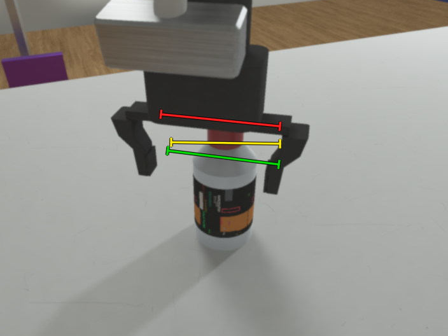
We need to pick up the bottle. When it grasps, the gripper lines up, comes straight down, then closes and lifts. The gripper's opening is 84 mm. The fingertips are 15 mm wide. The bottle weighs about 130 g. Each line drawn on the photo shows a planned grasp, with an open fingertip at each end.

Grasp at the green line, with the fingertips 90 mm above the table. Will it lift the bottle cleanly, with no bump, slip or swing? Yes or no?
No
